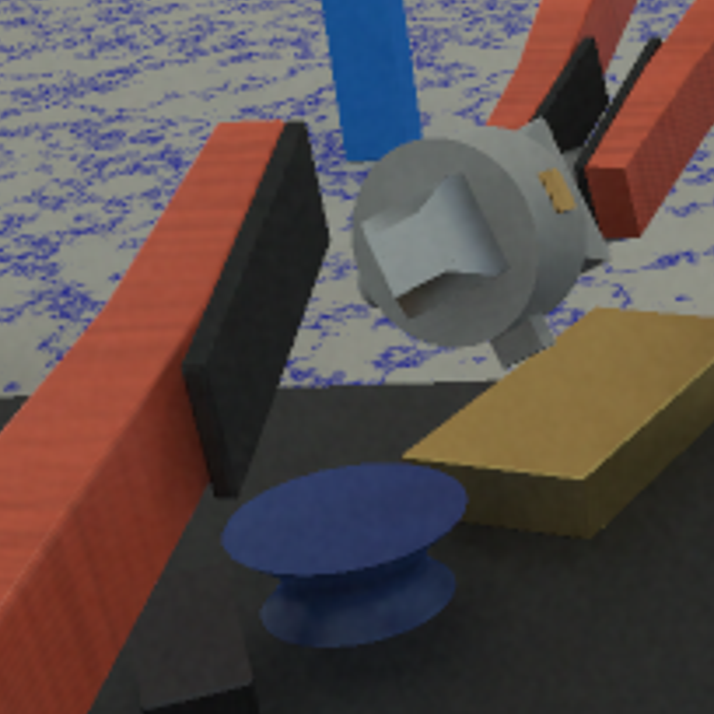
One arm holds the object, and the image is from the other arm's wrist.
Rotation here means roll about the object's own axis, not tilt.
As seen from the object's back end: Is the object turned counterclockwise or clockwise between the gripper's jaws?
Clockwise
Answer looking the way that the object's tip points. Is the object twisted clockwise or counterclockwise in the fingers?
Clockwise
